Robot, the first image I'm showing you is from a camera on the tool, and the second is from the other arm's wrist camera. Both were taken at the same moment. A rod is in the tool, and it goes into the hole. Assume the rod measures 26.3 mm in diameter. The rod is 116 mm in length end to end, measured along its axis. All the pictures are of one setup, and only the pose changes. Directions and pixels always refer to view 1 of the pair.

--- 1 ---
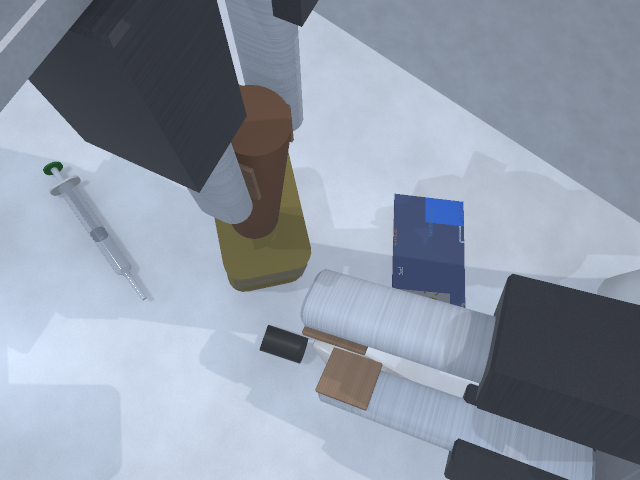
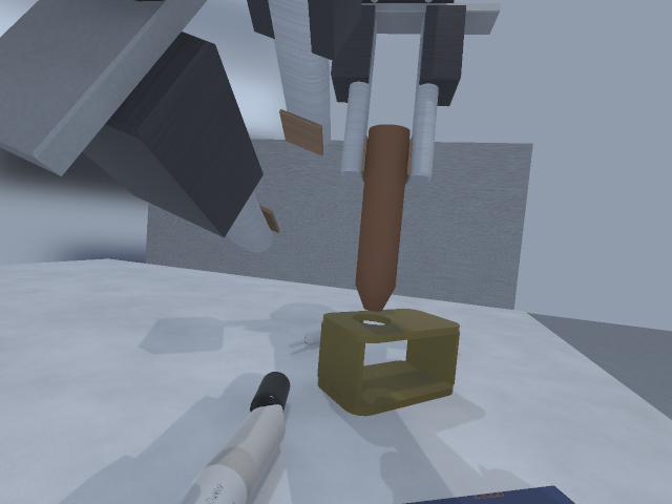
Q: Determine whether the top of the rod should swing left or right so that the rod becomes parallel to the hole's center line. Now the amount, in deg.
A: 0°
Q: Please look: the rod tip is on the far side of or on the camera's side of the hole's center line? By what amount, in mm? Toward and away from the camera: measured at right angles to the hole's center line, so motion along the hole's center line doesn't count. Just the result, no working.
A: 0 mm
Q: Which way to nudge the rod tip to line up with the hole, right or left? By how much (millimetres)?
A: 0 mm
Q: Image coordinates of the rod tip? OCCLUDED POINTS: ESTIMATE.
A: (254, 224)
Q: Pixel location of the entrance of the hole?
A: (254, 227)
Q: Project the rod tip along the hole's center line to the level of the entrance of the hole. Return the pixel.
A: (254, 227)
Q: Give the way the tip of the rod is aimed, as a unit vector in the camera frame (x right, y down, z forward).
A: [-0.14, 0.25, 0.96]

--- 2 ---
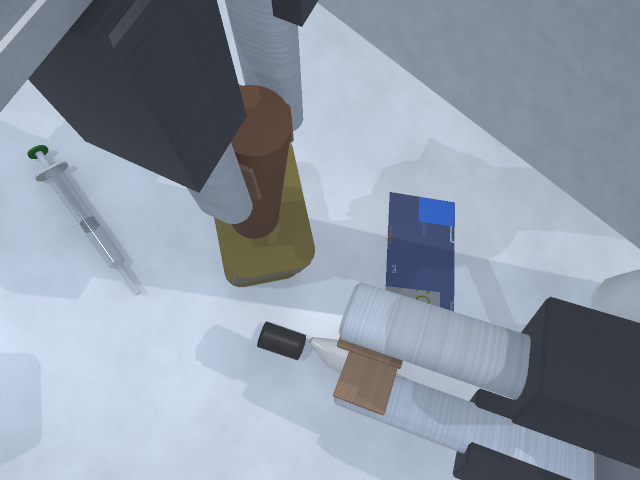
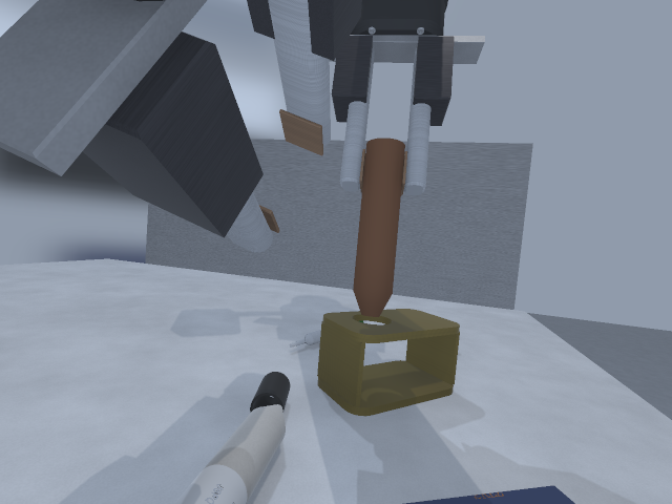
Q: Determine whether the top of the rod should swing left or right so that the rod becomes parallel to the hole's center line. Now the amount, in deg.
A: right, 6°
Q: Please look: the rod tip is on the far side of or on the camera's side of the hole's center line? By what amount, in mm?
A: camera's side, 1 mm
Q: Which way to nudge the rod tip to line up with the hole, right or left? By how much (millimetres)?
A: right, 2 mm
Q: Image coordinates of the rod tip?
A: (254, 224)
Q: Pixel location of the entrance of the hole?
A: (258, 225)
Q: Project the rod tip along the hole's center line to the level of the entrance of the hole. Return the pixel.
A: (254, 225)
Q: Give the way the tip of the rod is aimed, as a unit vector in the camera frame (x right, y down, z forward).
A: [-0.14, 0.25, 0.96]

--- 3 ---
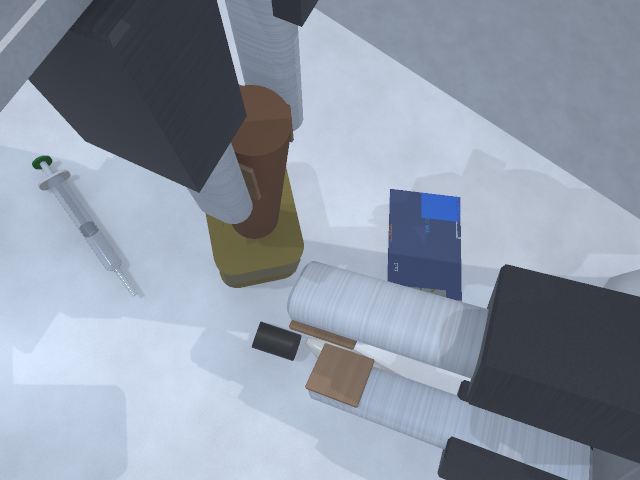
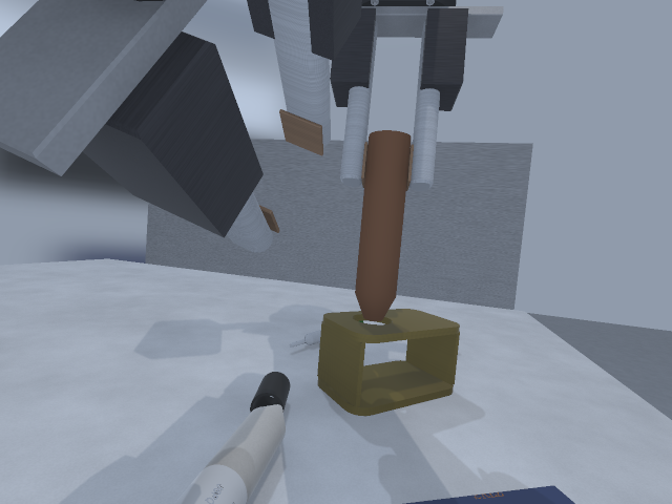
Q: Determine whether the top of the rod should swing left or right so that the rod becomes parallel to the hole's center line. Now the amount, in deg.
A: 0°
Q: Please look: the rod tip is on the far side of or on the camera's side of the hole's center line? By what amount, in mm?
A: camera's side, 2 mm
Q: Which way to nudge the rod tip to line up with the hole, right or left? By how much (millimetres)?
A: left, 5 mm
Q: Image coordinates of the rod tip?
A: (254, 224)
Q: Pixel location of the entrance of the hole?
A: (246, 222)
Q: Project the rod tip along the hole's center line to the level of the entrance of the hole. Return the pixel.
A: (254, 225)
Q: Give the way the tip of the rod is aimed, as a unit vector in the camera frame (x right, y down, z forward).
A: [-0.14, 0.25, 0.96]

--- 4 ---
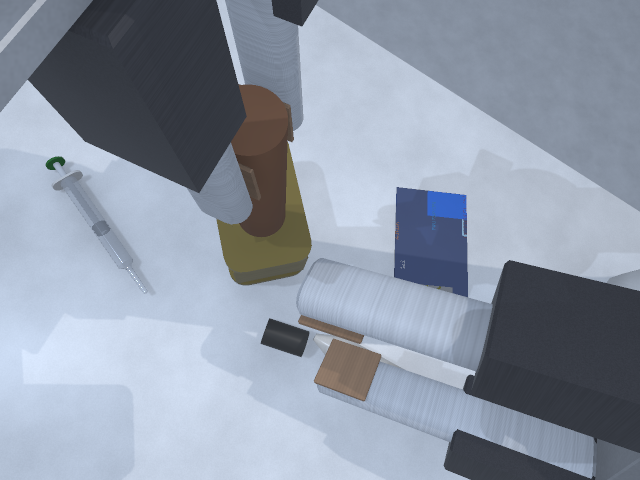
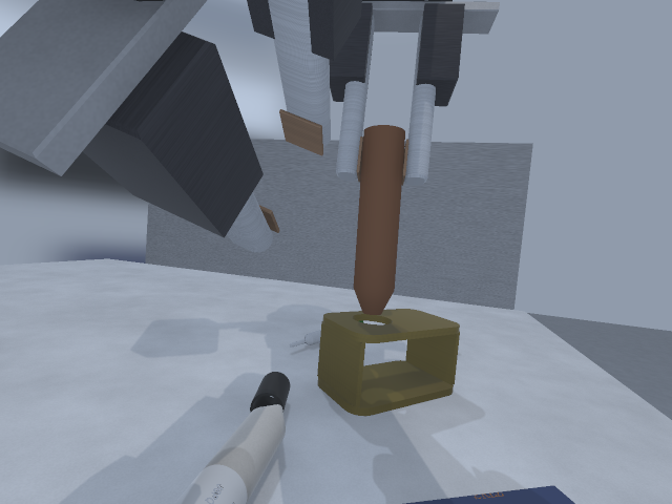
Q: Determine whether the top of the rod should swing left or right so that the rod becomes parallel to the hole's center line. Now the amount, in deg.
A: right, 2°
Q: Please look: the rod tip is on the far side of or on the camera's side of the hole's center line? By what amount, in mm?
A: camera's side, 3 mm
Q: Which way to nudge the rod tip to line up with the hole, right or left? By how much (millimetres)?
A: left, 4 mm
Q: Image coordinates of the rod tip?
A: (262, 222)
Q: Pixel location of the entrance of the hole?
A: (254, 220)
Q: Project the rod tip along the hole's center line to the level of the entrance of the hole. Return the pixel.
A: (262, 225)
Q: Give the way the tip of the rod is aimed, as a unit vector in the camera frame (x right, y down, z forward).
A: [-0.09, 0.24, 0.97]

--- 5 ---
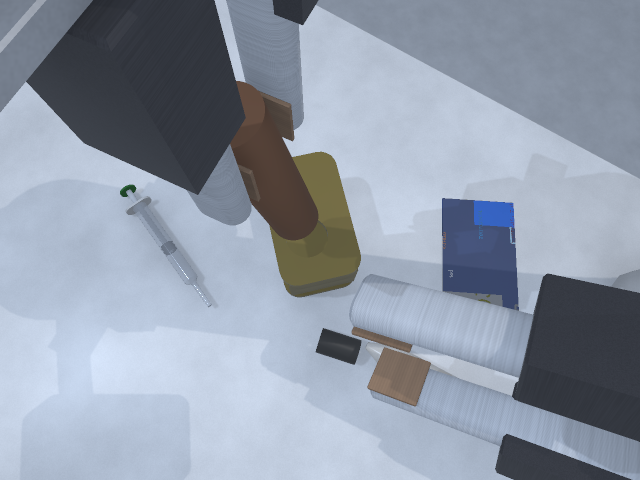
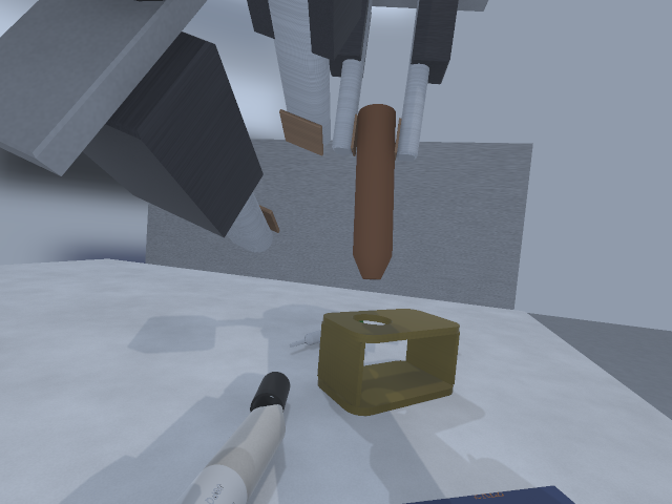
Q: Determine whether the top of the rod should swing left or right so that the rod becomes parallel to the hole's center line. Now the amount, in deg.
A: right, 10°
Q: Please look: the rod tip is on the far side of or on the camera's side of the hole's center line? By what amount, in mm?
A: camera's side, 1 mm
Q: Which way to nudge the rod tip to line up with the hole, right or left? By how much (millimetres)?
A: right, 3 mm
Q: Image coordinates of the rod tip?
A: (300, 226)
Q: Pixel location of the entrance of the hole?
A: (307, 237)
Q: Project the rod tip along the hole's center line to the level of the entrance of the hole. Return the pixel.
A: (302, 239)
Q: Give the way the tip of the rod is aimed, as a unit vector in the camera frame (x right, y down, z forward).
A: [0.17, 0.28, 0.94]

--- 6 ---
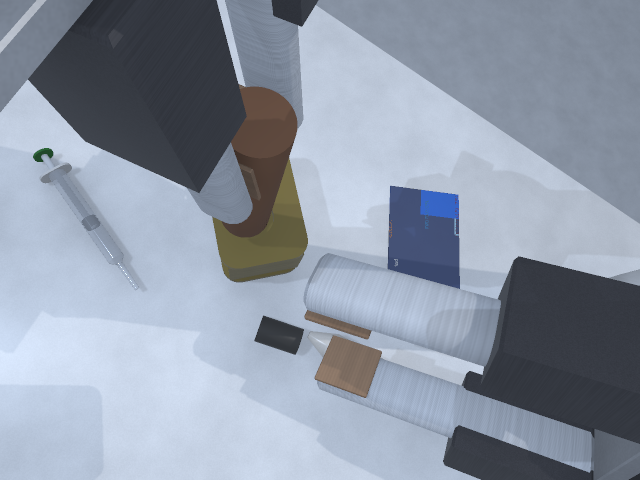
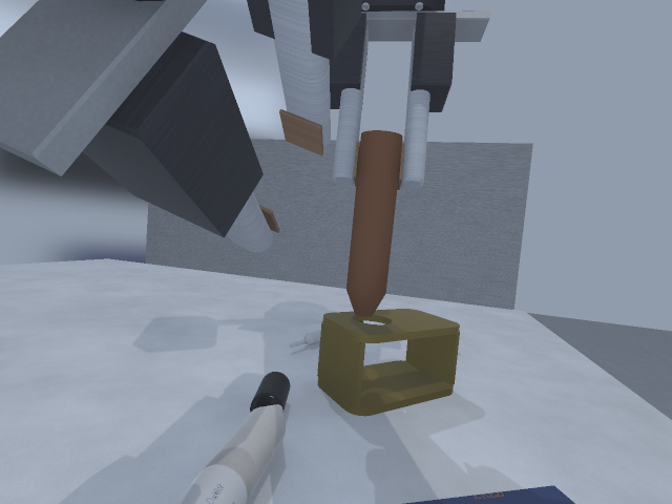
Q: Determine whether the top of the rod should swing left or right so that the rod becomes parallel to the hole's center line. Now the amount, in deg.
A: left, 2°
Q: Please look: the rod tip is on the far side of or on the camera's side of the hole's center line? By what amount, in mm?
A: camera's side, 5 mm
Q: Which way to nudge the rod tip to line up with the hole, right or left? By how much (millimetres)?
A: right, 4 mm
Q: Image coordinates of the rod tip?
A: (243, 222)
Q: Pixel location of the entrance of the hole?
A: (250, 216)
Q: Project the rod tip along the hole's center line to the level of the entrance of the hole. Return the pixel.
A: (243, 224)
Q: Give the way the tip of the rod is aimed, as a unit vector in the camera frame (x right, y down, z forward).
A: [-0.20, 0.24, 0.95]
